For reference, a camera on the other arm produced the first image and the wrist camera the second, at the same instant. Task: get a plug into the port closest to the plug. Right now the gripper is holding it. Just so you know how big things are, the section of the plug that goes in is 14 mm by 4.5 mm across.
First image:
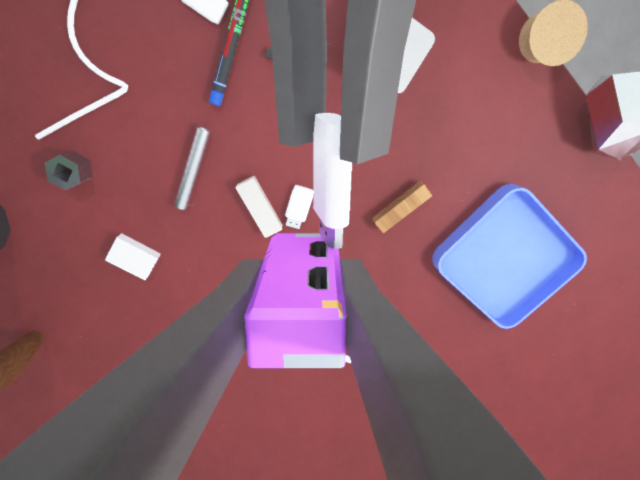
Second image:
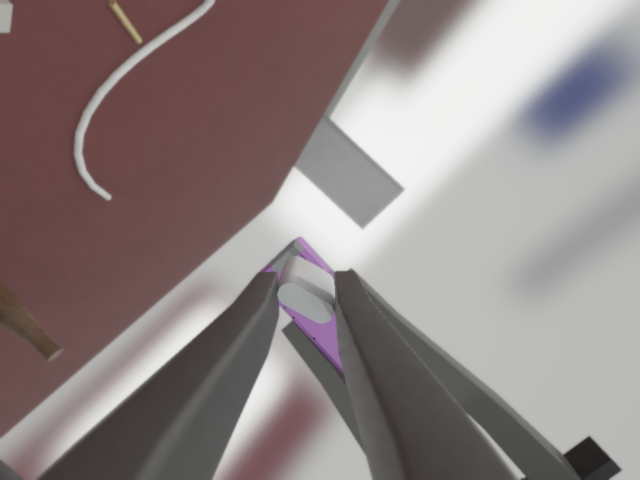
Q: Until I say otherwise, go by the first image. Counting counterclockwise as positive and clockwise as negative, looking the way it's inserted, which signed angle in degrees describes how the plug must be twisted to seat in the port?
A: -16°

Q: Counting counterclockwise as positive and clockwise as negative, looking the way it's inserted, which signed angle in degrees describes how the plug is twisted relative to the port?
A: 16°

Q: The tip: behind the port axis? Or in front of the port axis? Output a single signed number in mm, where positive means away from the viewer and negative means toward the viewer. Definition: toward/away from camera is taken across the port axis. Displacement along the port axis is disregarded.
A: 4.9

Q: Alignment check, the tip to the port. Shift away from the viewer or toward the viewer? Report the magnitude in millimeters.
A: Toward, 4.9 mm

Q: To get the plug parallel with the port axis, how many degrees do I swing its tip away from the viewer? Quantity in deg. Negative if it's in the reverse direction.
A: -8

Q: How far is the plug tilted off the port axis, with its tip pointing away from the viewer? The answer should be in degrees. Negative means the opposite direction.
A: 8

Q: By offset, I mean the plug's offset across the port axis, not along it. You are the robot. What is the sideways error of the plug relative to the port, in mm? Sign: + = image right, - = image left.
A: +3.8 mm

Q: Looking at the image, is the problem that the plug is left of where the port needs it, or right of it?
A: It's right of it.
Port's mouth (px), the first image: (318,248)
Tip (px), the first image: (329,239)
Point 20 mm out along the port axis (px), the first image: (318,190)
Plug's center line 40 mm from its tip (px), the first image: (332,122)
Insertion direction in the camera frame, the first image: [0.00, 0.94, 0.34]
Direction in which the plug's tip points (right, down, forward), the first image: [-0.01, 0.88, 0.47]
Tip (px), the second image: (309,267)
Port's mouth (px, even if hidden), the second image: (311,281)
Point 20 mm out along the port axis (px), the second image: (304,293)
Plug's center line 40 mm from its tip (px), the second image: (305,302)
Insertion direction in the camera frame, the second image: [0.11, -0.10, 0.99]
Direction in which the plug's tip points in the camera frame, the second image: [0.01, -0.20, 0.98]
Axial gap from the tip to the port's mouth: 1.5 mm
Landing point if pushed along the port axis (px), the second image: (310,266)
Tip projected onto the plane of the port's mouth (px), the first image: (329,243)
